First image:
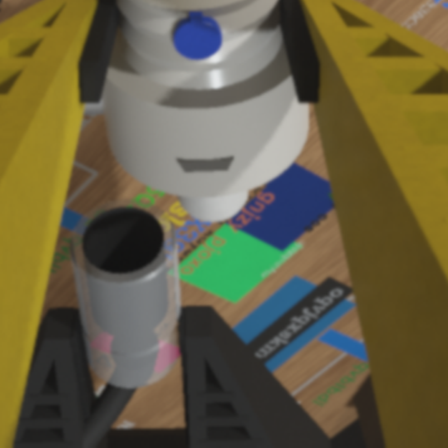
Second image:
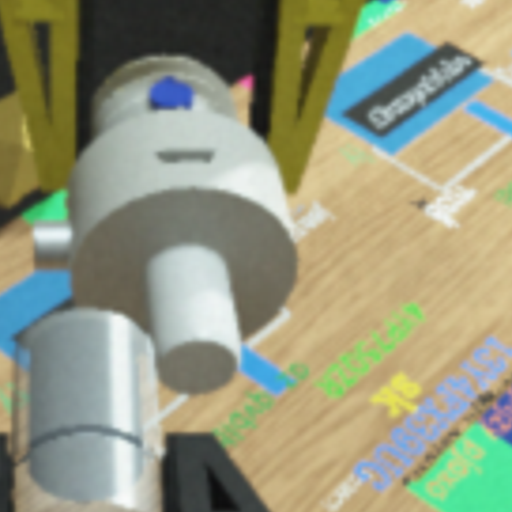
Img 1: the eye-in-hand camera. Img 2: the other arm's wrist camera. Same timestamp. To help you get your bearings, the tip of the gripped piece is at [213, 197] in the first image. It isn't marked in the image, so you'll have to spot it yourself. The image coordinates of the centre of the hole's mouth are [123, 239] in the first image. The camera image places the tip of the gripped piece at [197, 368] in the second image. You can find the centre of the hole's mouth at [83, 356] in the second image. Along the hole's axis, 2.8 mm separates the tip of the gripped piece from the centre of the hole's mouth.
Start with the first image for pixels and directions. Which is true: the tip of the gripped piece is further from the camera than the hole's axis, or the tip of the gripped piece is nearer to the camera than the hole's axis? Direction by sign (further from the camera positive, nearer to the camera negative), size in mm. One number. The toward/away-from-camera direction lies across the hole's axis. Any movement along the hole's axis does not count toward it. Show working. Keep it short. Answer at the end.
The first image: leading end at [213, 197], hole at [123, 239]
The second image: leading end at [197, 368], hole at [83, 356]
Let g be the gap along the axis, d the offset away from the first image's camera, and s the offset to the right in the first image
s ≈ 13.3 mm
In the first image it looks 4.0 mm out along the axis: 0.62 g + 0.78 d - 0.06 s = 4.0
In the second image it looks -1.6 mm out along the axis: 0.73 g - 0.68 d - 0.07 s = -1.6
Solving: g = 2.8 mm, d = 4.0 mm
Answer: 4.0
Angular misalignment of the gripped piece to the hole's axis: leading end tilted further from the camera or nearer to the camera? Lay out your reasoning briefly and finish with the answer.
Leading end at [213, 197]
30 mm back along its center line: [201, 34]
If it were straight, that would be at [209, 38]
The difference has a component of 4.8 px further from the camera
At about 5.08 px/mm, that's 4.8 / 5.08 = 0.9 mm
Its tail end leans asin(0.9 / 30) = 2° that way, so its leading end points nearer to the camera
Answer: Nearer
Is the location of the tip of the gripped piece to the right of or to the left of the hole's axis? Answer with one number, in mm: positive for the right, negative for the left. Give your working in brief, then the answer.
Leading end at [213, 197], hole at [123, 239]
Gap along the axis ≈ 2.8 mm
Pushed straight in, it lands at [213, 210]
Its miss has a component of 91.8 px to the right
Scale that way ≈ 6.92 px/mm
Offset = 91.8 / 6.92 = 13.3 mm
Answer: 13.3
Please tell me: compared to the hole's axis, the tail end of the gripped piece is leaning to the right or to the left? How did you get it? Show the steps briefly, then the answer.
Leading end at [213, 197]
30 mm back along its center line: [201, 34]
If it were straight, that would be at [209, 38]
The difference has a component of 7.5 px to the left
At about 7.84 px/mm, that's 7.5 / 7.84 = 1.0 mm
Its tail end leans asin(1.0 / 30) = 2° that way, so its leading end points to the right
Answer: Left
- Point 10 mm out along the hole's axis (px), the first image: [118, 191]
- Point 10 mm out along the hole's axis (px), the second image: [82, 291]
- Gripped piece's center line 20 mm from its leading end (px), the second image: [179, 249]
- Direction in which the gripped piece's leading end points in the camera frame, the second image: [0.03, 0.71, -0.70]
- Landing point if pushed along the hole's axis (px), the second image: [199, 386]
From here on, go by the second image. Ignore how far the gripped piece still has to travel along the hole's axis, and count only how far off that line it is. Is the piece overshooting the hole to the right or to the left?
right
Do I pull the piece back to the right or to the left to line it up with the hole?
left
